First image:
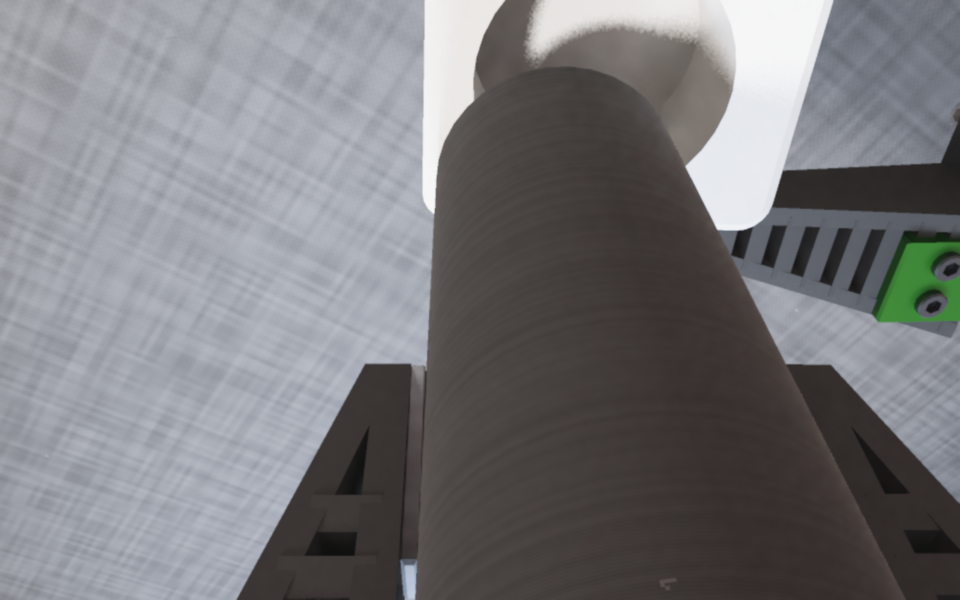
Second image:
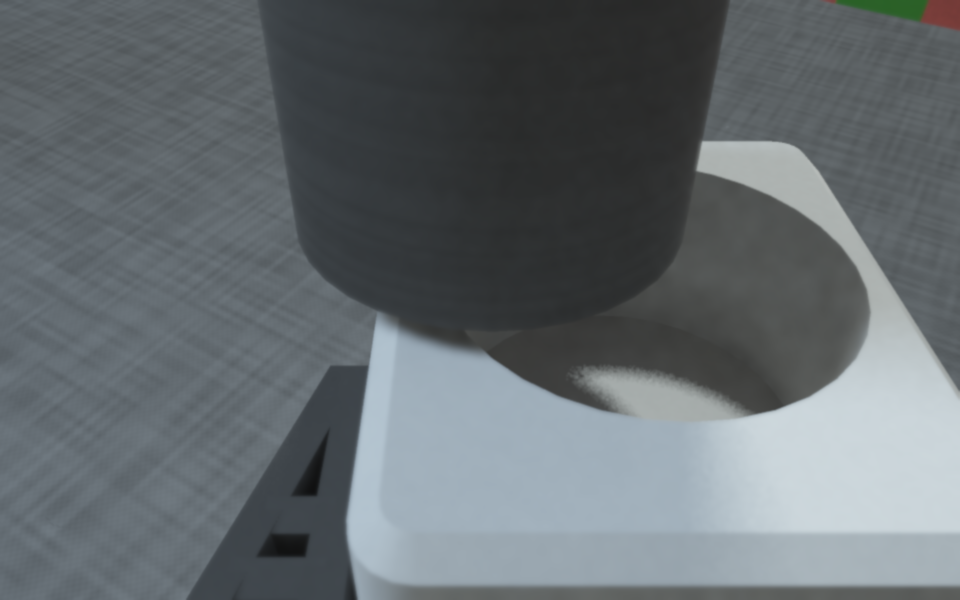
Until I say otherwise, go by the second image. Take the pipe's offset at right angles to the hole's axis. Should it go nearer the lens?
Yes
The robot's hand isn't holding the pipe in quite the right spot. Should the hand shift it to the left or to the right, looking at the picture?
It should shift it to the right.
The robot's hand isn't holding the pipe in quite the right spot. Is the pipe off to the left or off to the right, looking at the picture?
It's off to the left.
